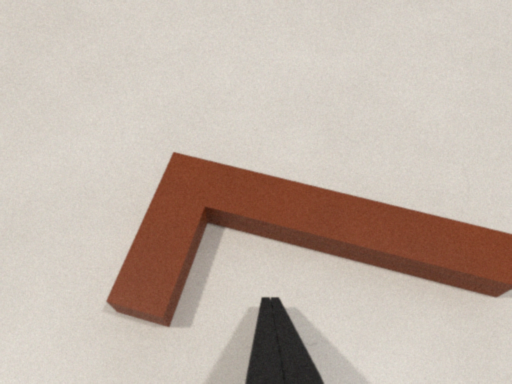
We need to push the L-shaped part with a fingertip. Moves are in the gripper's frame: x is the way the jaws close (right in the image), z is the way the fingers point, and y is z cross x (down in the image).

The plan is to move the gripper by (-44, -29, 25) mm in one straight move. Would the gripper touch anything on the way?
Yes

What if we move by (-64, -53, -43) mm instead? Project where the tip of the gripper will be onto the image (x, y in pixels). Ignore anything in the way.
(35, 210)

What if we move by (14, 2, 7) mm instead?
(302, 310)

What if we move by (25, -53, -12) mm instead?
(347, 183)
